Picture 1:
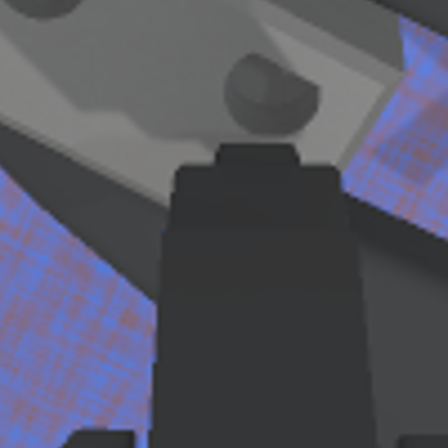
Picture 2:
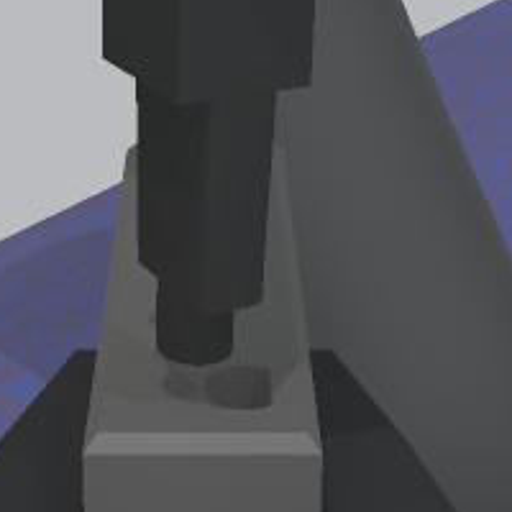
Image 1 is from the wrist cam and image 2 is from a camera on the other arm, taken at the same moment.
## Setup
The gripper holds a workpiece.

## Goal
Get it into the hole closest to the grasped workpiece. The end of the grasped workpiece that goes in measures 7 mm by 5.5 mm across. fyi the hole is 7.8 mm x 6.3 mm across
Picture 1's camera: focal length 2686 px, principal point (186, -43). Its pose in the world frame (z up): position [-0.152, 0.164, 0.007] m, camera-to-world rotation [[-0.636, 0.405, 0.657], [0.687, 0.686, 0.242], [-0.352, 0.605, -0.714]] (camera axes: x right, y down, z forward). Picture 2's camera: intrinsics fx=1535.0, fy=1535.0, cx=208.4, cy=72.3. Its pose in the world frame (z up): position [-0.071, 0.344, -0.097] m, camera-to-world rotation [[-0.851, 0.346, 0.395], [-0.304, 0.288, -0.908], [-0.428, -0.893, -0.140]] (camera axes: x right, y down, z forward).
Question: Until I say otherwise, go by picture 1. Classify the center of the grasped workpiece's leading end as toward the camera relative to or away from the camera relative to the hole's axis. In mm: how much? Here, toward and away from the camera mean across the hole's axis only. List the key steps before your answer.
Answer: Picture 1: tip at (257, 165), hole at (272, 93)
Picture 2: tip at (195, 347), hole at (244, 387)
Let g be the gap along the axis, d the offset away from picture 1's camera, and s the offset to the right in picture 1
s ≈ -1.2 mm
In picture 1 it looks 5.7 mm out along the axis: 0.4 g + 0.91 d + 0.01 s = 5.7
In picture 2 it looks 3.3 mm out along the axis: 0.87 g - 0.25 d - 0.42 s = 3.3
Solving: g = 4.5 mm, d = 4.3 mm
So: away, 4.3 mm

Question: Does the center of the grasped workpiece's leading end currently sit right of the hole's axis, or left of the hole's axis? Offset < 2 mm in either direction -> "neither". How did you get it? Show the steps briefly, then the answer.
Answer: Tip at (257, 165), hole at (272, 93)
Gap along the axis ≈ 4.5 mm
Pushed straight in, it lands at (257, 141)
Its miss has a component of 14.9 px left
Scale that way ≈ 12.43 px/mm
Offset = 14.9 / 12.43 = 1.2 mm
So: neither

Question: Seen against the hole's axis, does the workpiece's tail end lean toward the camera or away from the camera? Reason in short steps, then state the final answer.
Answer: If it were straight, the workpiece would be seen about 25° from end-on
It's seen about 24° from end-on
Its tail end leans 25 - 24 = 1° toward the camera, so its tip points away from the camera
So: toward

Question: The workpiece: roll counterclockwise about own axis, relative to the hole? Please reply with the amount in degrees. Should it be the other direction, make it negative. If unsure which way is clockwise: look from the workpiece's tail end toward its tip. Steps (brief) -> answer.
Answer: Across its tip, its midline runs from (213, 164) to (300, 165)
Matched to the hole, that would run from (218, 145) to (295, 184)
So it's rolled about 29° counterclockwise
So: +29
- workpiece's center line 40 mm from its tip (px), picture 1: (260, 413)
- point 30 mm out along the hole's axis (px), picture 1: (272, 267)
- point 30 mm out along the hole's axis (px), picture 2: (247, 62)
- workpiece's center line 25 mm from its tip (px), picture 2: (204, 71)
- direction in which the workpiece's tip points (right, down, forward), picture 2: [-0.03, 0.95, 0.30]
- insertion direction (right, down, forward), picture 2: [0.00, 0.95, 0.30]
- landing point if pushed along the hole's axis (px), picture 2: (195, 393)
